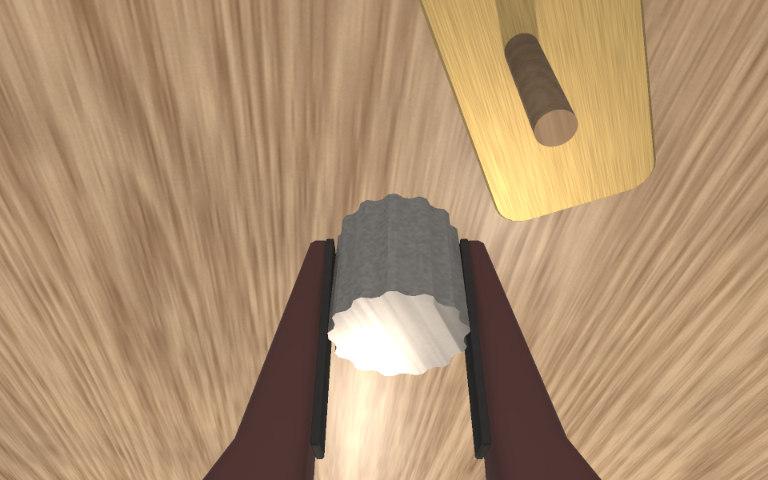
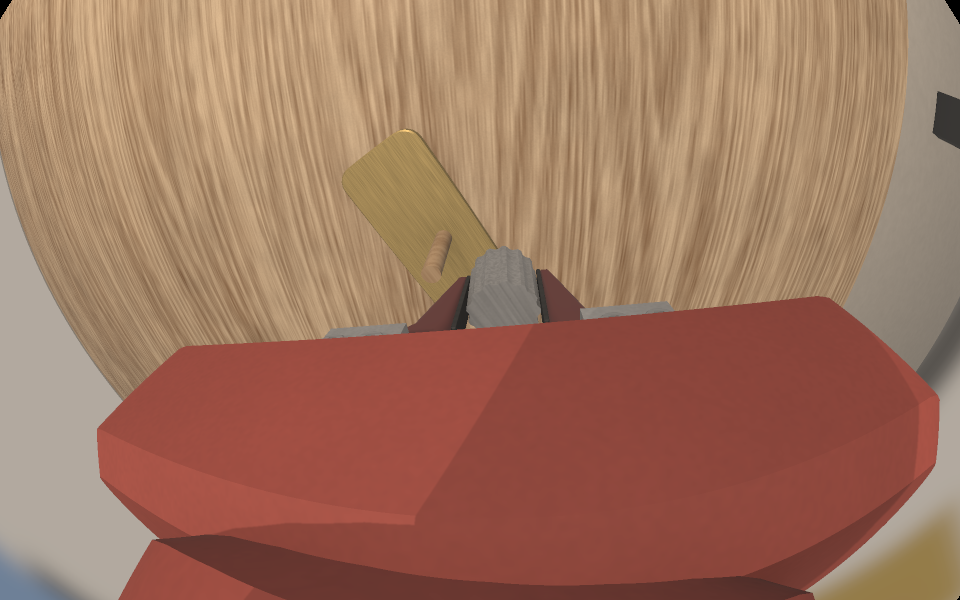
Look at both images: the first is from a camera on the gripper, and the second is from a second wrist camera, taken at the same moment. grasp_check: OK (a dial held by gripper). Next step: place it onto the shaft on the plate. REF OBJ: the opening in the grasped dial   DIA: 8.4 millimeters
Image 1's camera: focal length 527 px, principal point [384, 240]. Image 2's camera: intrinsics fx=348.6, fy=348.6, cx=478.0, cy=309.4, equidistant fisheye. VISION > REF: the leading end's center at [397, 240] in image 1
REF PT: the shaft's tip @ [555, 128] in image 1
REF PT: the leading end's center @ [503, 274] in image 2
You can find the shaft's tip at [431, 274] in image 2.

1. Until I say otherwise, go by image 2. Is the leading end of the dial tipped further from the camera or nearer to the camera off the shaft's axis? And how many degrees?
0°
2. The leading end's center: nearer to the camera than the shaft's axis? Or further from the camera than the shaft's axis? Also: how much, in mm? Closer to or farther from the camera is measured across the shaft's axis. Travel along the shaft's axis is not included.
19 mm nearer
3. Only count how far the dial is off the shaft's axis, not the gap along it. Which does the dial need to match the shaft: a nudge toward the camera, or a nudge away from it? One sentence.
It needs a nudge away from the camera.
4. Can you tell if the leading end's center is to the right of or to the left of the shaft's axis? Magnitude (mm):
25 mm right
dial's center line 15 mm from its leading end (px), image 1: [398, 309]
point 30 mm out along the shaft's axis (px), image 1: [603, 239]
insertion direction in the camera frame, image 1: [0.00, -0.69, 0.72]
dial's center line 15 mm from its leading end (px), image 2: [503, 302]
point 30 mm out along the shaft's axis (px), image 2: [415, 322]
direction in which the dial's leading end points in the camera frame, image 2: [0.05, -0.60, 0.80]
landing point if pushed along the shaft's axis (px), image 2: [503, 245]
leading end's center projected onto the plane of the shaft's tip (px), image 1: [395, 168]
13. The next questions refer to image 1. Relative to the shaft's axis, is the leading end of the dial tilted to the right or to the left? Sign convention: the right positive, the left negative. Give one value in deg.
1
